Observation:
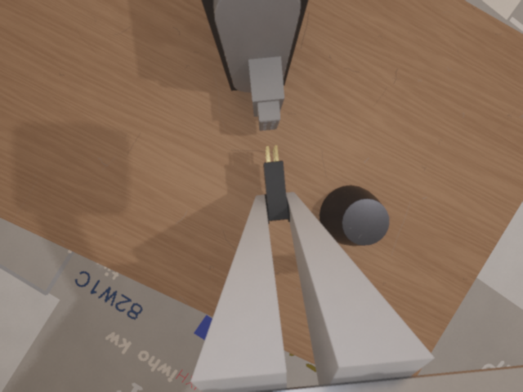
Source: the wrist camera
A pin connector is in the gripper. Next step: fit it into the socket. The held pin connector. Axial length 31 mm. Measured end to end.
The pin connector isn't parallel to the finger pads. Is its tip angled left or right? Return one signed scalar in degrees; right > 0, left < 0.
0

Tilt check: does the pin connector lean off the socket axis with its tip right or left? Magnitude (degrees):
0°
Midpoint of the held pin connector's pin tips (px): [270, 148]
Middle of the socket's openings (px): [269, 126]
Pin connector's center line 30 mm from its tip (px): [277, 213]
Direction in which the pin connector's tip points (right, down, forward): [-0.10, -0.99, -0.09]
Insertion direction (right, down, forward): [-0.10, -0.99, -0.09]
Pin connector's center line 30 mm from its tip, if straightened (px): [276, 213]
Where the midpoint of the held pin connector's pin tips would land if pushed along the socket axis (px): [268, 126]
